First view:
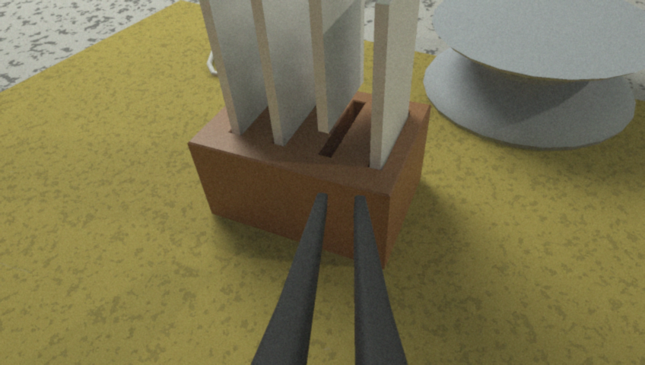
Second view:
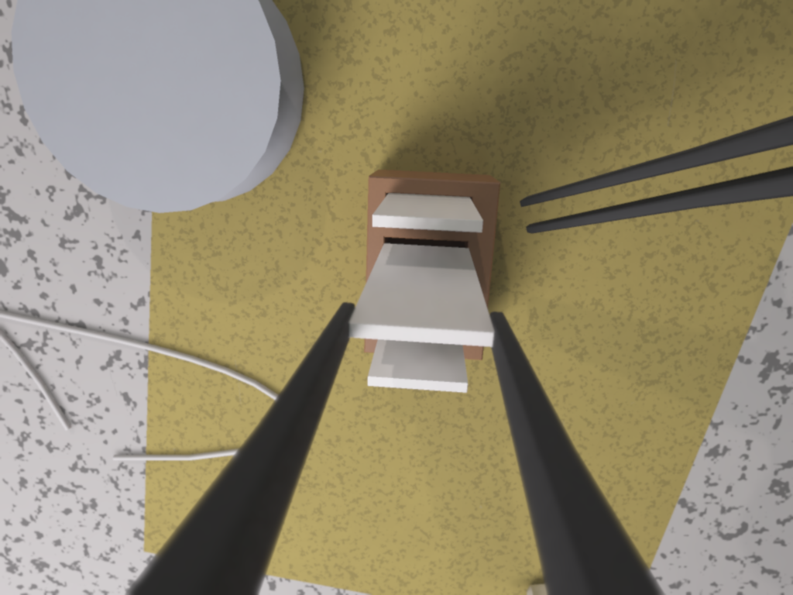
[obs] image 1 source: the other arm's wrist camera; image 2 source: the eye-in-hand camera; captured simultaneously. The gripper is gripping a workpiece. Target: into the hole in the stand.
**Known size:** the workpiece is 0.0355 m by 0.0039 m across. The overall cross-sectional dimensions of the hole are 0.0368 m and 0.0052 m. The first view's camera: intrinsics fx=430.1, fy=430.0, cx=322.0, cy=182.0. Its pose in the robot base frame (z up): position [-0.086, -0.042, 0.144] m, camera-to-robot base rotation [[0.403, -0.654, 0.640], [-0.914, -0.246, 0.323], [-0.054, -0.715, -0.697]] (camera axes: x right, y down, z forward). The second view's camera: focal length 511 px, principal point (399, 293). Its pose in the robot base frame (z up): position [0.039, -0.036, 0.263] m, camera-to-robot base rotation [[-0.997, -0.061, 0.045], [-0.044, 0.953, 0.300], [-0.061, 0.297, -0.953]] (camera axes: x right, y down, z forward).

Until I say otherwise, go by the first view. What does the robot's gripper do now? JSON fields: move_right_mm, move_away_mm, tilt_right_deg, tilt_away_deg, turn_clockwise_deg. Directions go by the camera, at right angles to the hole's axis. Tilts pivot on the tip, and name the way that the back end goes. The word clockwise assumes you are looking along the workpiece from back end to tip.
{"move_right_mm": 0.1, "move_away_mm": 0.1, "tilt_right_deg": 0, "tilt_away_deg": 0, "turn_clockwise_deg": 0}
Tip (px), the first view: (342, 105)
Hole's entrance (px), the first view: (343, 126)
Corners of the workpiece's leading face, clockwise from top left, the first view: (354, 80), (363, 82), (328, 133), (318, 131)
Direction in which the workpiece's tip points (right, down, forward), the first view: [0.05, 0.72, 0.70]
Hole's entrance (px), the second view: (425, 245)
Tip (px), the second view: (425, 250)
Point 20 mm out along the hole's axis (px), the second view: (425, 255)
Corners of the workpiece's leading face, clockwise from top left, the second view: (384, 243), (468, 248), (467, 257), (383, 252)
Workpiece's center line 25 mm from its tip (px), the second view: (425, 264)
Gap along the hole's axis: 10 mm
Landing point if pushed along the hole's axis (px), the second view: (426, 245)
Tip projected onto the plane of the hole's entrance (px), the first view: (342, 126)
